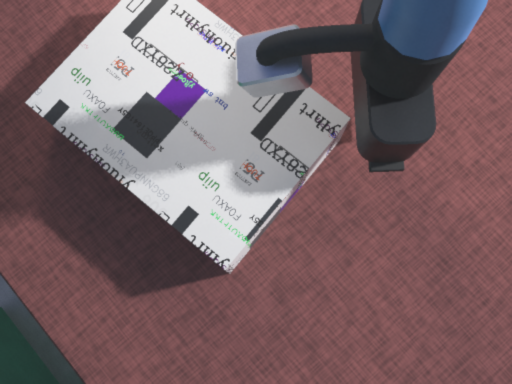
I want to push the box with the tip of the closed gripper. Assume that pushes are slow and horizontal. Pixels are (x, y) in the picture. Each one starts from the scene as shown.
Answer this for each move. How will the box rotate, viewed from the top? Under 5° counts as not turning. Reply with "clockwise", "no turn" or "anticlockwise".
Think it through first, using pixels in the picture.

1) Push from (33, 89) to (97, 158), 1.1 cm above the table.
Center of mass: (191, 122)
Looking along the push, its line passes 6.9 cm right of the center of mass.
Pushing on the right turns it counterclockwise.
Answer: anticlockwise

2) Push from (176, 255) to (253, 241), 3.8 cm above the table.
Center of mass: (191, 122)
Looking along the push, its line passes 9.6 cm right of the center of mass.
Pushing on the right turns it counterclockwise.
Answer: anticlockwise

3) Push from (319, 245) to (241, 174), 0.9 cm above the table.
Center of mass: (191, 122)
Looking along the push, its line passes 0.1 cm left of the center of mass.
That leaves almost no lever to turn it.
Answer: no turn

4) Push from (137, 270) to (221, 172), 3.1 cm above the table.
Center of mass: (191, 122)
Looking along the push, its line passes 4.2 cm right of the center of mass.
Pushing on the right turns it counterclockwise.
Answer: anticlockwise

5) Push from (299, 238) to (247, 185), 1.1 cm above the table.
Center of mass: (191, 122)
Looking along the push, its line passes 0.2 cm left of the center of mass.
That leaves almost no lever to turn it.
Answer: no turn
